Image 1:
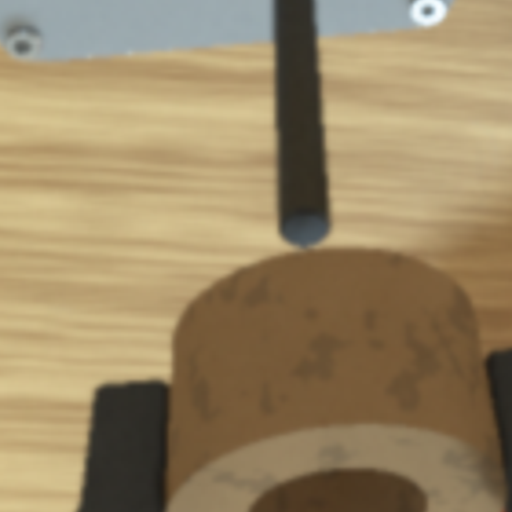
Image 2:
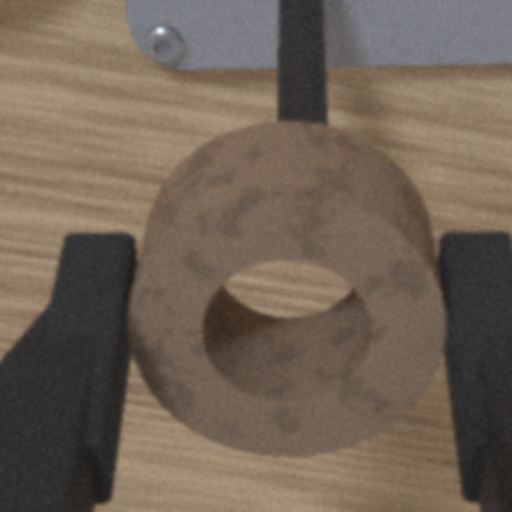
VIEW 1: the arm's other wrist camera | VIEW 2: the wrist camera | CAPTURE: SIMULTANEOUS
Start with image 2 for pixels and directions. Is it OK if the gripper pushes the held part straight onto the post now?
Not yet. Tilt the held part's back end 8 degrees farther from the camera, pivoting on its leading end. Then slide it straight on.
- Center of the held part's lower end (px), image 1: (324, 335)
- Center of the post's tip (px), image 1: (304, 231)
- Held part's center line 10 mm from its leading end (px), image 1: (332, 442)
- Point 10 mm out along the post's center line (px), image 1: (308, 312)
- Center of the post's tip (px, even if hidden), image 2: (302, 171)
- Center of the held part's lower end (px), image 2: (289, 252)
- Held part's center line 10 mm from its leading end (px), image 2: (287, 302)
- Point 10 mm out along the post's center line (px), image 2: (303, 223)
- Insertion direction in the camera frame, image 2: [-0.01, -0.66, 0.75]
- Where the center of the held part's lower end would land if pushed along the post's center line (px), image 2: (289, 179)
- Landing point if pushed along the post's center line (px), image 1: (318, 223)
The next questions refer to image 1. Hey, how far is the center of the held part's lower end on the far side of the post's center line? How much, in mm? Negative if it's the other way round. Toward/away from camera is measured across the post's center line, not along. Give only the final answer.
-1
